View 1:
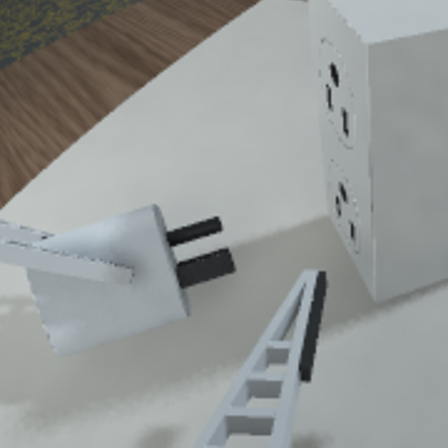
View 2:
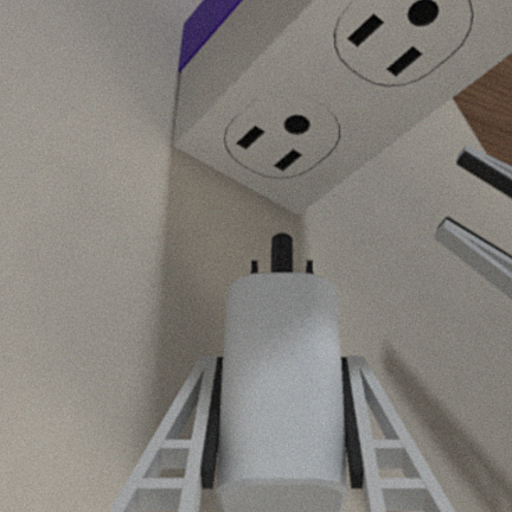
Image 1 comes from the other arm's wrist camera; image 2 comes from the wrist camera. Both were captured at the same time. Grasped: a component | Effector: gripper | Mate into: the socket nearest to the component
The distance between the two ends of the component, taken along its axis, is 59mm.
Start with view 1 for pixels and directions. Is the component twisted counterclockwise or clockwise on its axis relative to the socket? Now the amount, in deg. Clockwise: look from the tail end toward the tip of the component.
40.0° counterclockwise
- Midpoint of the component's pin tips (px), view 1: (227, 242)
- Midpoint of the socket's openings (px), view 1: (344, 207)
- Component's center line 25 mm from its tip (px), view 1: (148, 267)
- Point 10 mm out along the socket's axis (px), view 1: (313, 216)
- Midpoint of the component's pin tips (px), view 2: (282, 253)
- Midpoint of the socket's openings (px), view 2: (282, 138)
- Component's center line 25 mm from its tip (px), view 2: (282, 349)
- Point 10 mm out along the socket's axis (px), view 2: (282, 166)
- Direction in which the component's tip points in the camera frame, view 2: [0.00, -0.84, 0.54]
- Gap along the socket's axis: 37 mm
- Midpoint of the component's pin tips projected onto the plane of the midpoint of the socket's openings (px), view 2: (282, 137)
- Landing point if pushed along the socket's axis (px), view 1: (344, 206)
